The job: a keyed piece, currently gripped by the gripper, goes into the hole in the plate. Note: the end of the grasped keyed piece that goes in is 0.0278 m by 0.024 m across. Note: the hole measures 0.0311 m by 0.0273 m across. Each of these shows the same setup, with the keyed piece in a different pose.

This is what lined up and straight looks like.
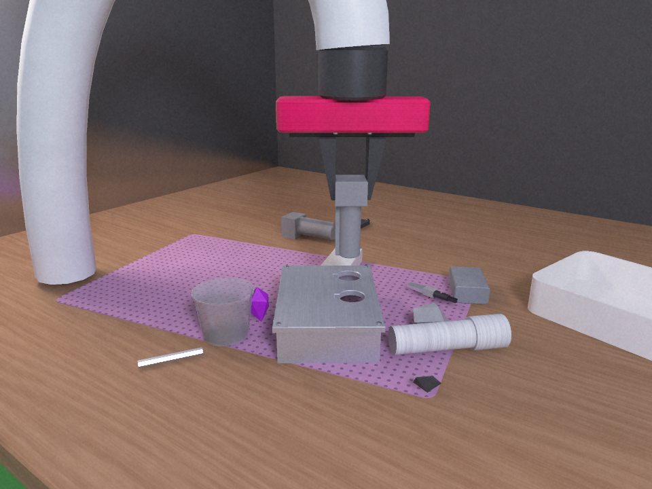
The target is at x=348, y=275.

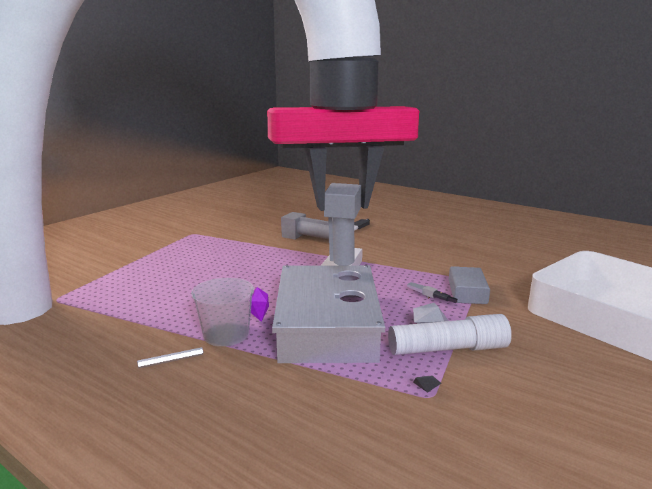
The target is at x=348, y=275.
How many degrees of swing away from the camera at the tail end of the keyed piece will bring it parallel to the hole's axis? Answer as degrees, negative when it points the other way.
6
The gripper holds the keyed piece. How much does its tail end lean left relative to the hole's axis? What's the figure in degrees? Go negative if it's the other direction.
2
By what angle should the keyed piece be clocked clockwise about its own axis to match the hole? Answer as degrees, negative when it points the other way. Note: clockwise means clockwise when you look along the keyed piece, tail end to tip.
-16
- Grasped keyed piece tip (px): x=343, y=261

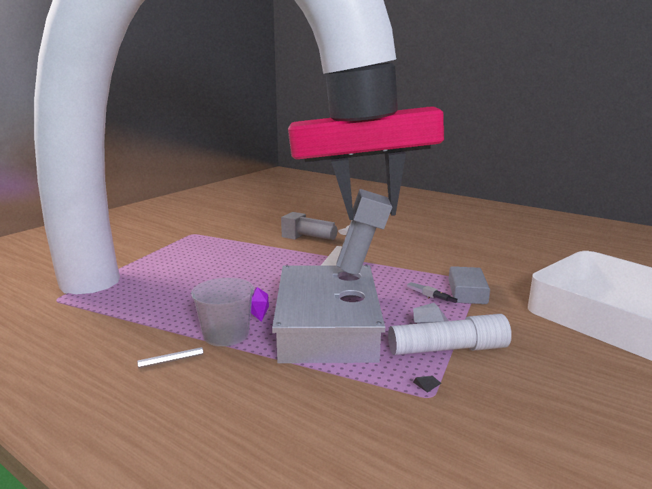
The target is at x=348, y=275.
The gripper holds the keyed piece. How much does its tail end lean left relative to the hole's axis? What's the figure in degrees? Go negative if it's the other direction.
-17
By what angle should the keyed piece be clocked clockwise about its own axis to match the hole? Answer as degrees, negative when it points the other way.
-1
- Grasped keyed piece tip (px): x=349, y=269

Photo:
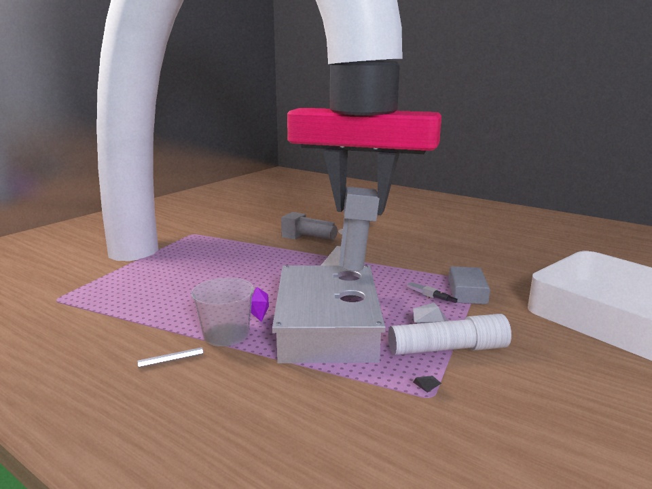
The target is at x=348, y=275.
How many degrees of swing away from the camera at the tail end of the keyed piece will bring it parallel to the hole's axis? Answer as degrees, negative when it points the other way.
0
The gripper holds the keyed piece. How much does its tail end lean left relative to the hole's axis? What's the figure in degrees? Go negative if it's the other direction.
-5
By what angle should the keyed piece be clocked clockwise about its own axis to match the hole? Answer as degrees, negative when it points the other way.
-1
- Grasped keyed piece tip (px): x=352, y=267

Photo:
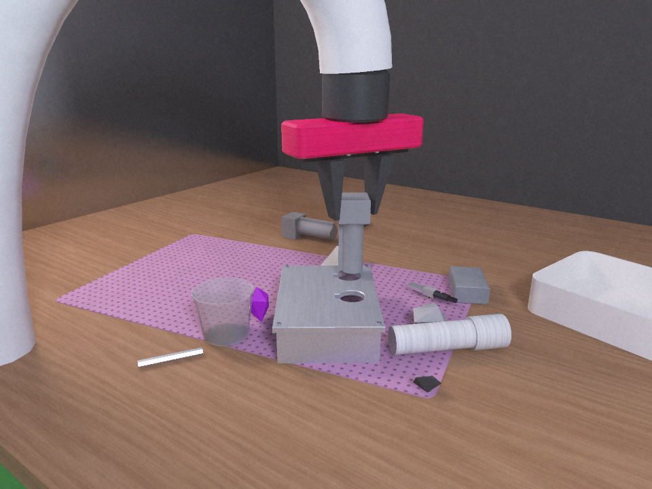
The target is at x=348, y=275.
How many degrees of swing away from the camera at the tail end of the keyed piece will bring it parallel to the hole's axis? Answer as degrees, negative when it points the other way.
0
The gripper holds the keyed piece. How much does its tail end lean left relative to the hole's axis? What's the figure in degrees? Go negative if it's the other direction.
0
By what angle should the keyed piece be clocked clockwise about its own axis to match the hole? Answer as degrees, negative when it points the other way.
1
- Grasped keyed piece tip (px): x=352, y=270

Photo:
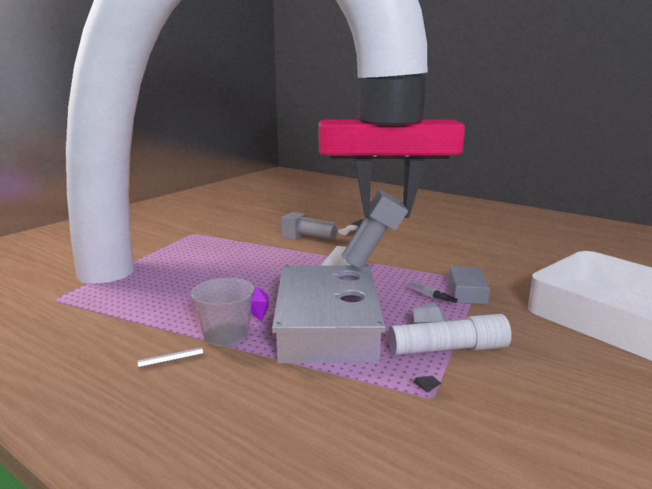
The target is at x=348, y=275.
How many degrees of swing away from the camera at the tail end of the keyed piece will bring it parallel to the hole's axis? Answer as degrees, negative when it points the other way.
-3
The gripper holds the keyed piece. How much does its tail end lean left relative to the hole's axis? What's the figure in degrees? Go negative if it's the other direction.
-30
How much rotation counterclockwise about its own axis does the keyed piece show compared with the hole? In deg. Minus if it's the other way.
0
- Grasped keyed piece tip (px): x=353, y=262

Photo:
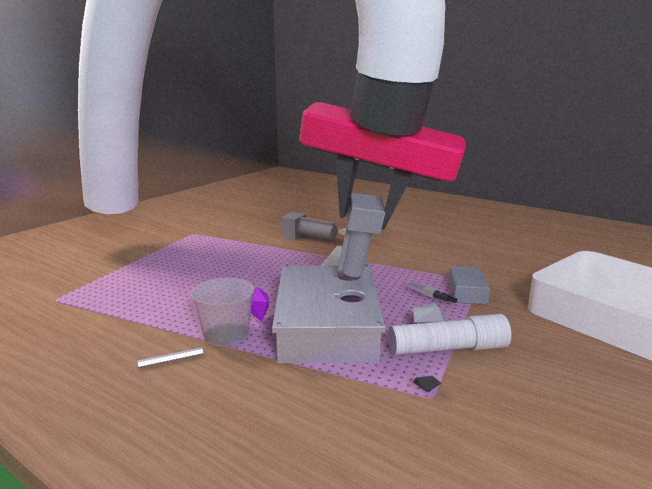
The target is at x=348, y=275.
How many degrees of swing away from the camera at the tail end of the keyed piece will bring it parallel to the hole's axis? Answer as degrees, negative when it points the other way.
12
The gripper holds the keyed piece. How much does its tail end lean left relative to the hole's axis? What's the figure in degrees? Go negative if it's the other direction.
-9
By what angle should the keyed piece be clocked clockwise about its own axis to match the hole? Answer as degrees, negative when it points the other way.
1
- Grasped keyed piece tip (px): x=352, y=271

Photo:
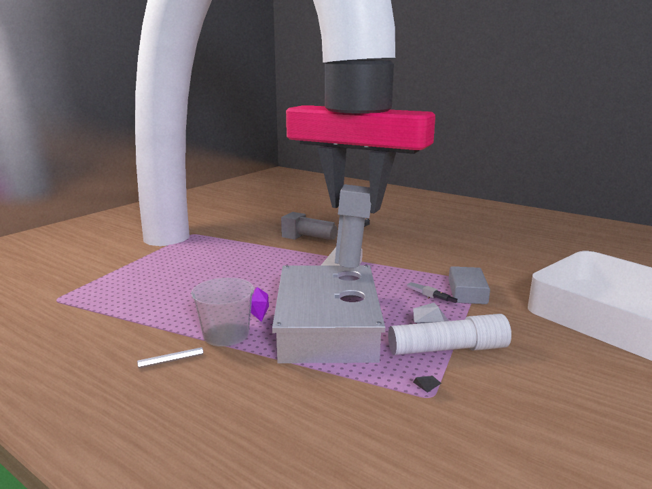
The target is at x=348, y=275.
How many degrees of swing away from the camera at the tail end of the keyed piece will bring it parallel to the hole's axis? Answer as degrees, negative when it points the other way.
-2
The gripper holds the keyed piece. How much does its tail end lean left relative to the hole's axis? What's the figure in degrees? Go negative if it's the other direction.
-5
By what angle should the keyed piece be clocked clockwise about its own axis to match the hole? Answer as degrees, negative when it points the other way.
-8
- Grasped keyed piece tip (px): x=348, y=264
